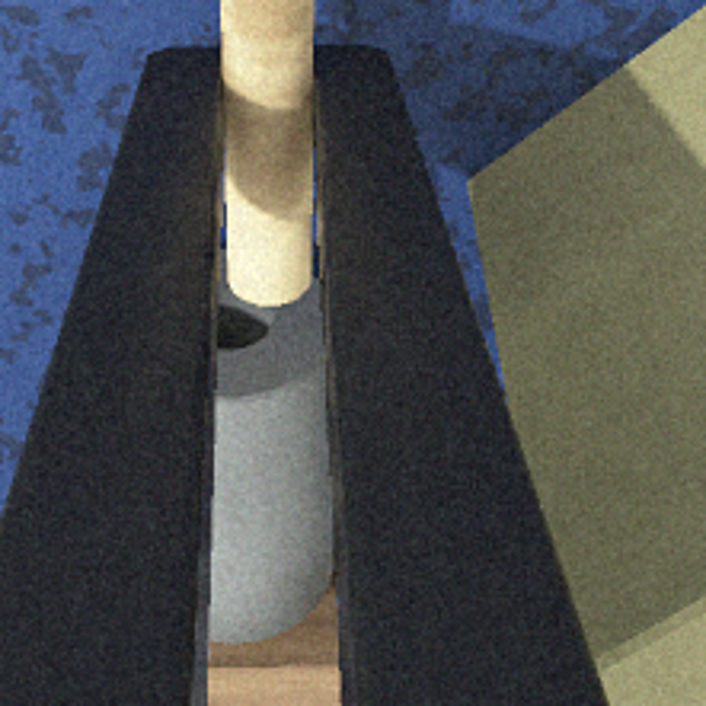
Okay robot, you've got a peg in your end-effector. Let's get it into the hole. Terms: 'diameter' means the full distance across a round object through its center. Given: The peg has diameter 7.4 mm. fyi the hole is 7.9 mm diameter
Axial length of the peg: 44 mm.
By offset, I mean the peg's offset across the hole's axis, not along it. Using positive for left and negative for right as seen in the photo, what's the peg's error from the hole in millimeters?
-3.7 mm

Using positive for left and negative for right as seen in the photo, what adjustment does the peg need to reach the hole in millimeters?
+3.7 mm

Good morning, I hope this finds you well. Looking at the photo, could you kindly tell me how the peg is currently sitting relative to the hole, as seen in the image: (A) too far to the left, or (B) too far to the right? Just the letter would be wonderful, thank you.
B

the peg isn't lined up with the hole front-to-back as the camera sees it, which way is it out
forward, toward the camera
